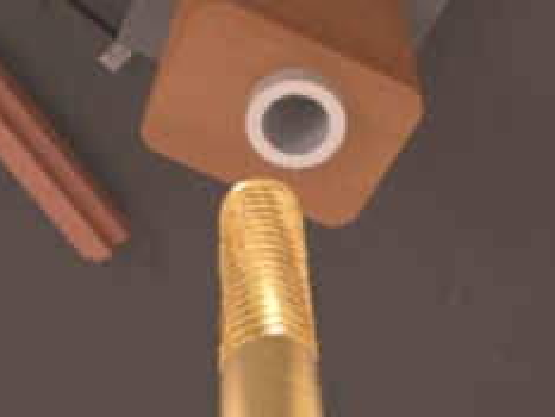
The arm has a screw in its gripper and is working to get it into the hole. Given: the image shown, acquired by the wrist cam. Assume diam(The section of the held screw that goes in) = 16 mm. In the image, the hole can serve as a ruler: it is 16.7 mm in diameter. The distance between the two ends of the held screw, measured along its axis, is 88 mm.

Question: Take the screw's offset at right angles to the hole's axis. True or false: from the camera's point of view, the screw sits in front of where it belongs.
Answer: True
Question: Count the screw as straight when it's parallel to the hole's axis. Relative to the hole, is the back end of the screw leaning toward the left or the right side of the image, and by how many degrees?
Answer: Toward the right side, 4 degrees
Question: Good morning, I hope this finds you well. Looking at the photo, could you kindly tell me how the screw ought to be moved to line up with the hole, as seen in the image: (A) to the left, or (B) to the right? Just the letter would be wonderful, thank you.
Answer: B
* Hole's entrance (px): (295, 125)
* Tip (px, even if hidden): (260, 209)
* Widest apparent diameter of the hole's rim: 69 px
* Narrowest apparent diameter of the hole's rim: 61 px
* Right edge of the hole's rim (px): (330, 126)
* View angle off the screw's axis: 34 degrees
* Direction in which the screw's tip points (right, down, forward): [-0.04, -0.54, 0.84]
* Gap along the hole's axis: 45 mm
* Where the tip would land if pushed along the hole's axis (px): (268, 104)
